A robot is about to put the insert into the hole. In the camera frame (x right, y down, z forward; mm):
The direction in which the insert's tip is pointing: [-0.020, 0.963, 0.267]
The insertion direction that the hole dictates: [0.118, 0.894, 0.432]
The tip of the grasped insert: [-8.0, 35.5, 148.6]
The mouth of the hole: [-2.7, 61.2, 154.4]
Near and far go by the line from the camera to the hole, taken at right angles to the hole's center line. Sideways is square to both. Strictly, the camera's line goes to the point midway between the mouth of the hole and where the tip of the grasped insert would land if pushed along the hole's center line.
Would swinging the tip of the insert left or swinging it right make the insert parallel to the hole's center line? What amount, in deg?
9 deg right

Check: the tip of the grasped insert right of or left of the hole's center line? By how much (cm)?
0.14 cm left

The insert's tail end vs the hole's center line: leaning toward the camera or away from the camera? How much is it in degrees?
9 deg away

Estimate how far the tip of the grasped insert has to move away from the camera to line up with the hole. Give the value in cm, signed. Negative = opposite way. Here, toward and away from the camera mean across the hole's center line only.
-0.62
